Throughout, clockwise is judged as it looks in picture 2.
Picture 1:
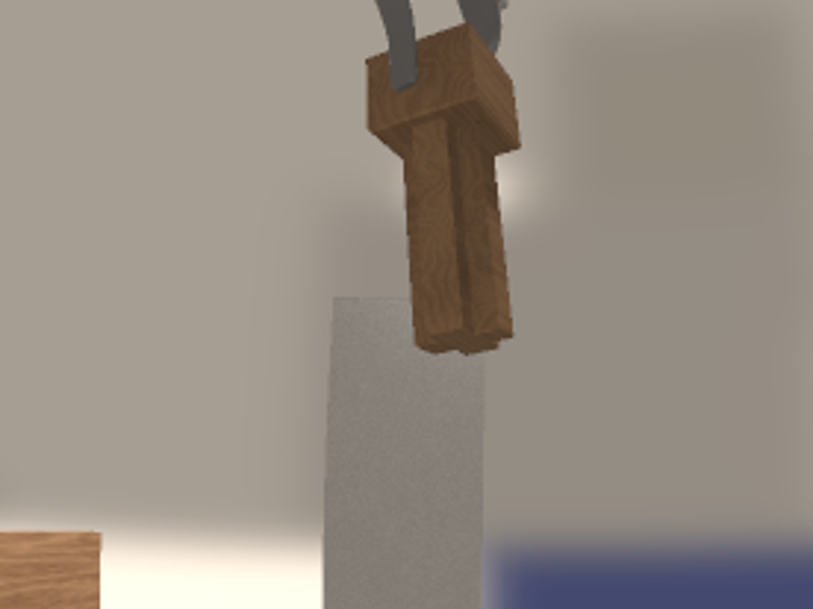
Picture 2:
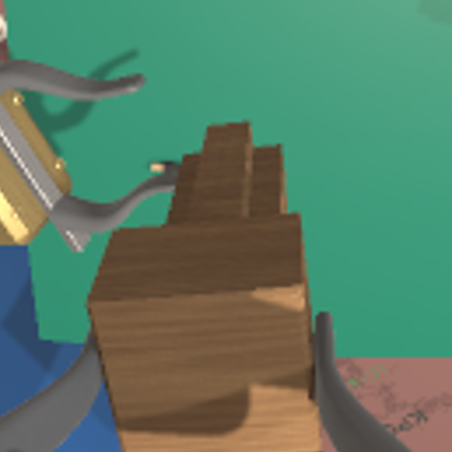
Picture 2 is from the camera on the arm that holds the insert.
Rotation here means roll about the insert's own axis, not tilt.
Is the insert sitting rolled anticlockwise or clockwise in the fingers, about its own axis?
Anticlockwise

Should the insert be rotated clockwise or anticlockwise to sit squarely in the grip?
Clockwise
